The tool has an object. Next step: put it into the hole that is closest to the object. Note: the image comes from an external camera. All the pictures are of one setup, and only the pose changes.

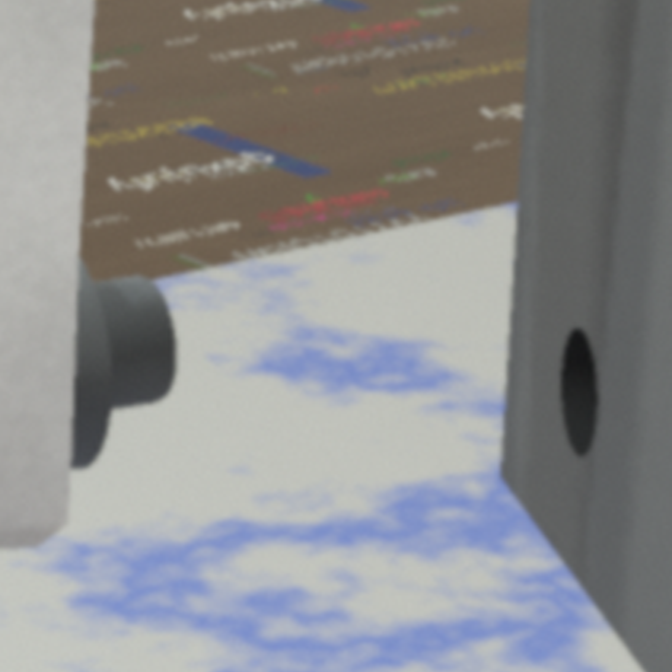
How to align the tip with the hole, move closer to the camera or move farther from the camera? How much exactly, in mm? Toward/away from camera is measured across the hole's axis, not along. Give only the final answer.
1.3 mm farther

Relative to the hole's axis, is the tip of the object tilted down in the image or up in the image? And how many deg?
6.5° up

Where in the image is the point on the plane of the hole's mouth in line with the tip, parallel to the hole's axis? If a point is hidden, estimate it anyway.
(582, 326)

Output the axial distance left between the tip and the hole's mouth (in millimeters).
29.9

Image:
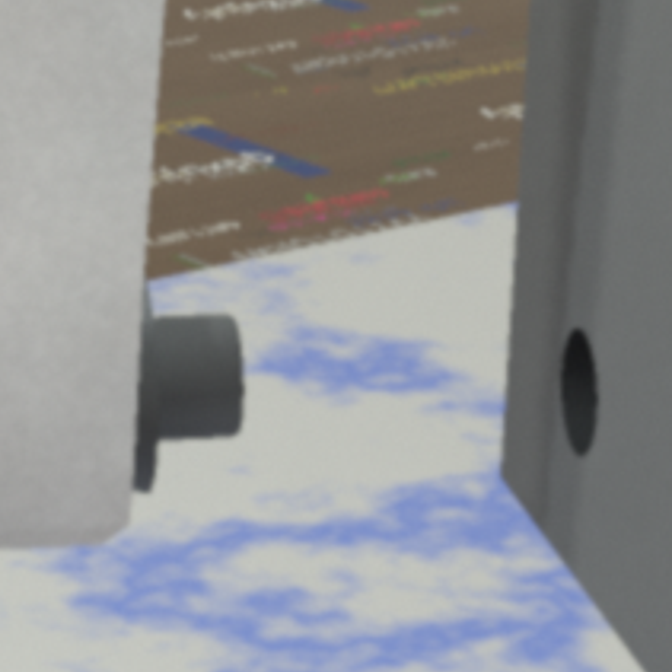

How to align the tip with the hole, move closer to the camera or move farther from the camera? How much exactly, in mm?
5.7 mm closer

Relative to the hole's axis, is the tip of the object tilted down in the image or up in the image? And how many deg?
0.9° up

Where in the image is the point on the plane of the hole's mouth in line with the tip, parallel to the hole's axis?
(554, 364)

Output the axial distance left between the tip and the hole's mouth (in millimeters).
22.9
